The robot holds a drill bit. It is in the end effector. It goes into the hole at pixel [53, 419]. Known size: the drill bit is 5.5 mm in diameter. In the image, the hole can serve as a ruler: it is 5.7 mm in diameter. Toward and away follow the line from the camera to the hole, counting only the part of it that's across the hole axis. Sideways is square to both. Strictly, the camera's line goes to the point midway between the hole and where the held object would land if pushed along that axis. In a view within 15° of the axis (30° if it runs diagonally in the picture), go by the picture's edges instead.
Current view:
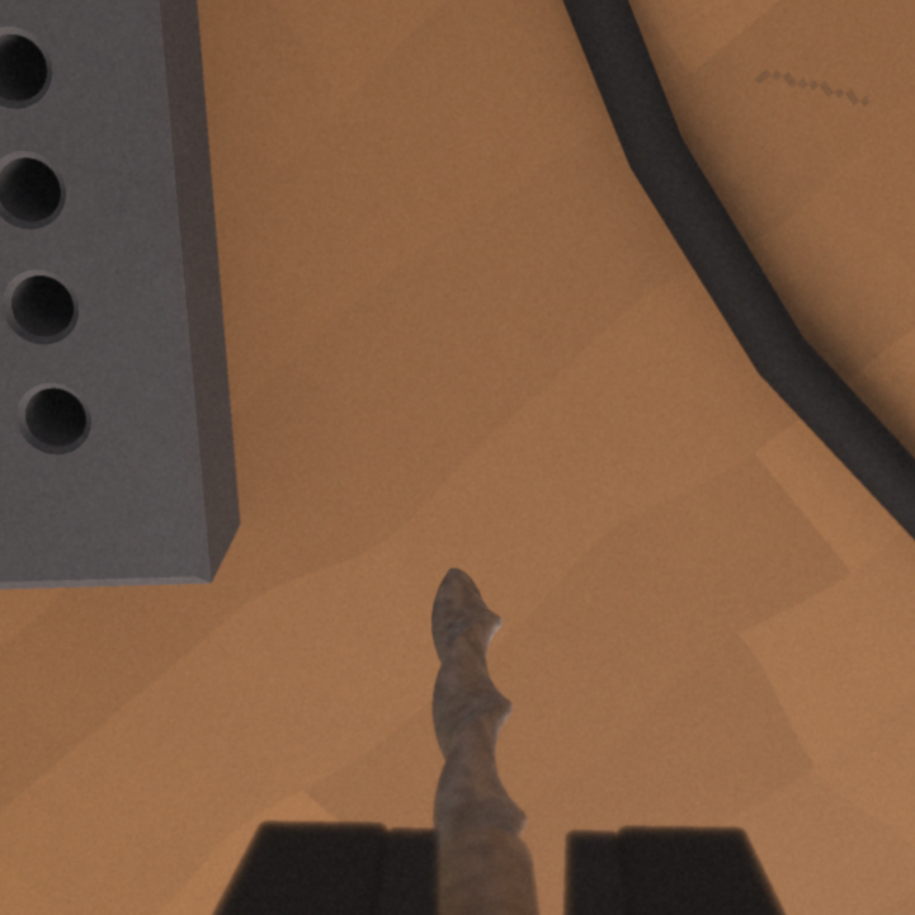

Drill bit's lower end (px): [465, 596]
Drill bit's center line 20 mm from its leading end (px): [473, 716]
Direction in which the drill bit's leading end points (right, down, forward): [-0.06, -0.30, 0.95]
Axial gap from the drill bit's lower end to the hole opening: 23.4 mm
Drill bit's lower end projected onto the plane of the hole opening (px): [468, 503]
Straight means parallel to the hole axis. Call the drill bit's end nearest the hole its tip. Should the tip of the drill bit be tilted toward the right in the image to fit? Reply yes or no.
yes
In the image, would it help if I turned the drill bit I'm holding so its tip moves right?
Yes
